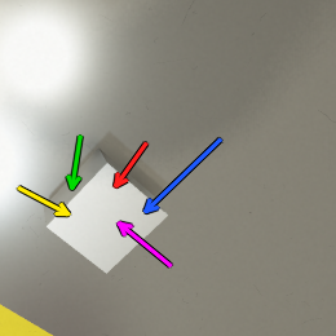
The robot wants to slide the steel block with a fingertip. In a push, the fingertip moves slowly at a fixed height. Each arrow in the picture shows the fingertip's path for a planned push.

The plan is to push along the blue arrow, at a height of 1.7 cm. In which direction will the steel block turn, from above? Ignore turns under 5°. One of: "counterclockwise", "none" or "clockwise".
clockwise
